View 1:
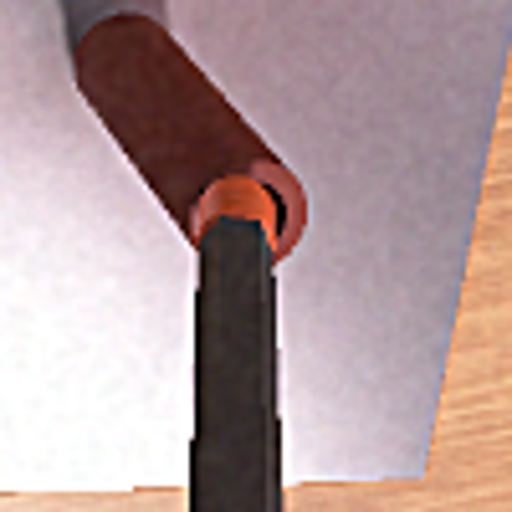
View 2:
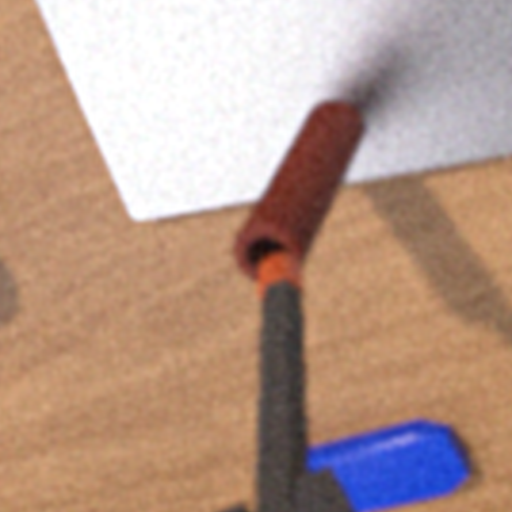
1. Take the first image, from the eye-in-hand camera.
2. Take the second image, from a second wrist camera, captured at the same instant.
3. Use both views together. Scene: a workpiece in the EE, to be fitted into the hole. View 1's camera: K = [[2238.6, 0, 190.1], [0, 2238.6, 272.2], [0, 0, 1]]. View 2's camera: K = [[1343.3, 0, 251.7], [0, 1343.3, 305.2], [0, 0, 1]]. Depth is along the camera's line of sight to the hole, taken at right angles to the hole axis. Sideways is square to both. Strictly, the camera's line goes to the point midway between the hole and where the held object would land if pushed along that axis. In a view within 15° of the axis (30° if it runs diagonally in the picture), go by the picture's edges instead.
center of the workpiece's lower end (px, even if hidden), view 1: (235, 206)
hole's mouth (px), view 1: (248, 218)
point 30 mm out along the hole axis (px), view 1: (362, 360)
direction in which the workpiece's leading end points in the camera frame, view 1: [0.02, -0.45, 0.89]
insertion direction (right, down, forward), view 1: [-0.29, -0.41, 0.86]
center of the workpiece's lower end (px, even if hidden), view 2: (281, 272)
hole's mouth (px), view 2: (267, 256)
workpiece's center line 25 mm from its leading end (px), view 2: (281, 348)
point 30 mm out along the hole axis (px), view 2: (207, 370)
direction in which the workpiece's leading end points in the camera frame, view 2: [0.02, -0.45, 0.89]
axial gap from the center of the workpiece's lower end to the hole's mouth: 2 mm
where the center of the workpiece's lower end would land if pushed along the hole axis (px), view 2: (284, 265)
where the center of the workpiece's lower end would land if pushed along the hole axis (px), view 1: (229, 197)
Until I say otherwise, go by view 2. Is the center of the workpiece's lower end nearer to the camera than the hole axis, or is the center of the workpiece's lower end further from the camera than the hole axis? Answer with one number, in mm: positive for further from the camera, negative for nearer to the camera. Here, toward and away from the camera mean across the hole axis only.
0
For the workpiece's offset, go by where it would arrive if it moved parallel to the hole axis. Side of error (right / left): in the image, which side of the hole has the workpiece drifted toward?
Right
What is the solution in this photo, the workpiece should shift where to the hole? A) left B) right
A
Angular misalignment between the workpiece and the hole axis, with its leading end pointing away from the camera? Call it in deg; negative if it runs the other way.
15
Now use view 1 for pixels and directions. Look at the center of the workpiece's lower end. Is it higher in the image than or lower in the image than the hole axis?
higher
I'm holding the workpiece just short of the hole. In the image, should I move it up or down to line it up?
down
